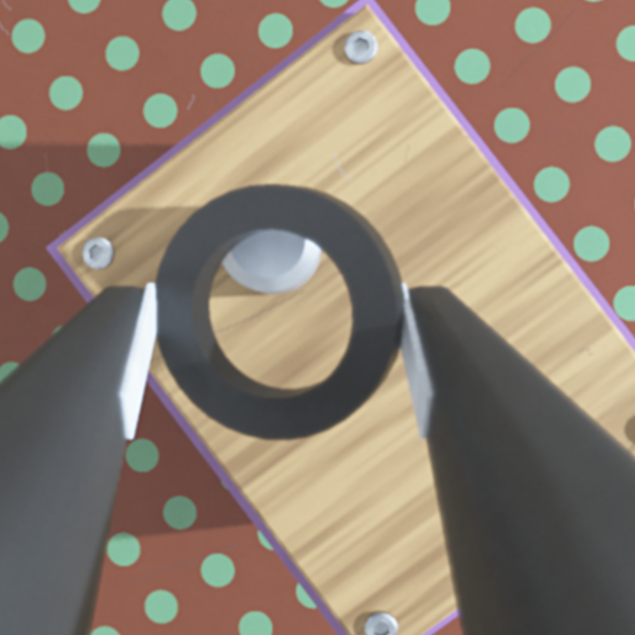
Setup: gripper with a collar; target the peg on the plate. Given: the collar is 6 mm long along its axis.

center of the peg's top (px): (267, 238)
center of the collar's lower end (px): (284, 309)
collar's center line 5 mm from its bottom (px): (272, 313)
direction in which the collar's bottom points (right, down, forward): [0.32, -0.15, 0.94]
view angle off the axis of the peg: 7.0 degrees

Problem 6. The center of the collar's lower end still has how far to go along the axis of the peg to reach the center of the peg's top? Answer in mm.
Can't tell exactly from nearly end-on: about 0 to 13 mm. A side view would settle it.

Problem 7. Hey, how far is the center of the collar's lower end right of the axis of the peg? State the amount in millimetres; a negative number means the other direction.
3

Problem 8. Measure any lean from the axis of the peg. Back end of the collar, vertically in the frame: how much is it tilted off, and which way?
7.3°, down

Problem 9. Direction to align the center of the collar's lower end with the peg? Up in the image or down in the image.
up
